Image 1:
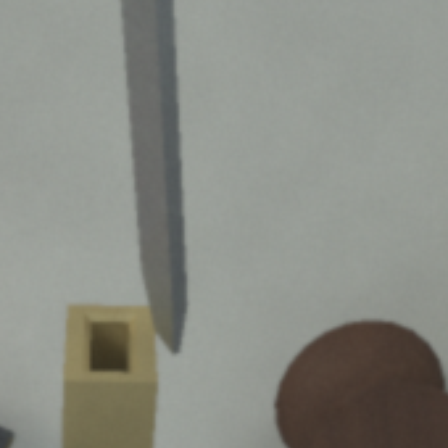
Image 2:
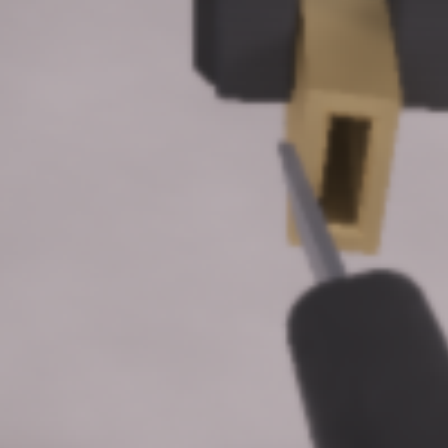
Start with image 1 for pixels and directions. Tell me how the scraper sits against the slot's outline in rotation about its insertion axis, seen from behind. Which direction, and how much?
Counterclockwise, 19 degrees
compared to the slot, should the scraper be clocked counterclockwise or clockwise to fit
clockwise
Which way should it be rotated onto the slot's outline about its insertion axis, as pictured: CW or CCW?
CW
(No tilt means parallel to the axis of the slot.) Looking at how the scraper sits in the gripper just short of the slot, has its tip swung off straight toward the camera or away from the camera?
Its tip has swung 4° away from the camera.
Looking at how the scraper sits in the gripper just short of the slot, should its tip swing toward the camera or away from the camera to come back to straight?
Its tip should swing 4° toward the camera.
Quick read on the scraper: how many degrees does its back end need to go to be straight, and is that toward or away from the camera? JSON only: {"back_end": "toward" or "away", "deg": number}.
{"back_end": "away", "deg": 4}
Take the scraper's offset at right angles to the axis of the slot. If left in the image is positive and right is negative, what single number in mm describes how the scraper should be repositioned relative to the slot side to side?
+7.4 mm
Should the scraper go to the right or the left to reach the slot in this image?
The left
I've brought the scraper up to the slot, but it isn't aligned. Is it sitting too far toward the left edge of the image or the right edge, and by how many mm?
The right edge, 7.4 mm
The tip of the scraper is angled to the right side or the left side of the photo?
It is angled to the right side.
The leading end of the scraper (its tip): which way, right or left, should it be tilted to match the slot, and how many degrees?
Left, 7°
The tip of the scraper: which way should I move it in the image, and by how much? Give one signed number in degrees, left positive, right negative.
7°
